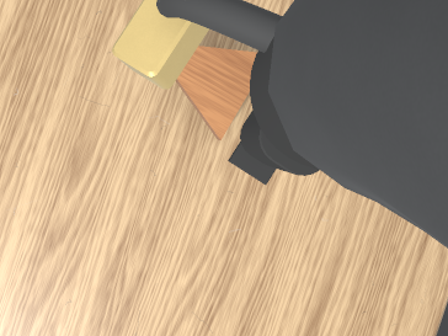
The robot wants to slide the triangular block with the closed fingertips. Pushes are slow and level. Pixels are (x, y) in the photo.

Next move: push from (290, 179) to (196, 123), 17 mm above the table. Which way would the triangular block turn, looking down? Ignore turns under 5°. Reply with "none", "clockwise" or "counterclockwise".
clockwise
